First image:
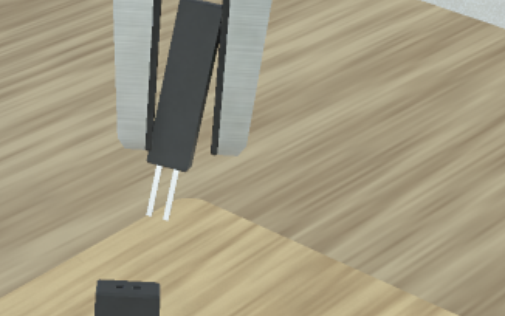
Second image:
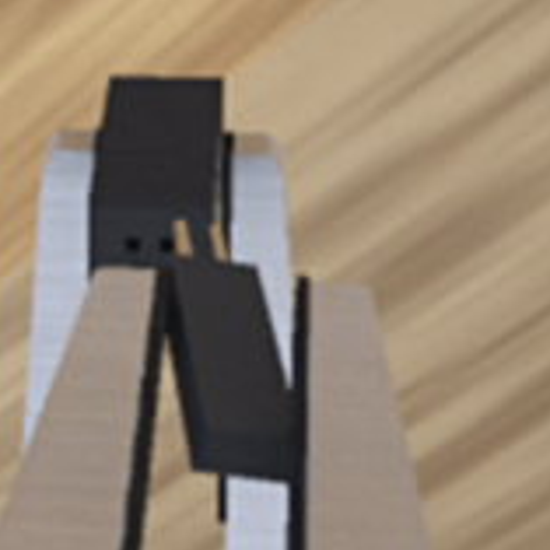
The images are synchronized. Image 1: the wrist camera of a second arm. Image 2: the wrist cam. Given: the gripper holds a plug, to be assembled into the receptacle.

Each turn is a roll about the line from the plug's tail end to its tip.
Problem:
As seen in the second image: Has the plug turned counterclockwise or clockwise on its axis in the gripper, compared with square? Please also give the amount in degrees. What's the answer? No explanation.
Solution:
Clockwise, 9°

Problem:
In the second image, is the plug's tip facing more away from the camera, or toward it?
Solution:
Away

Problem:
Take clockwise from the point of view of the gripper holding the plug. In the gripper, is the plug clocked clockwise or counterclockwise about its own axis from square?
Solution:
Clockwise
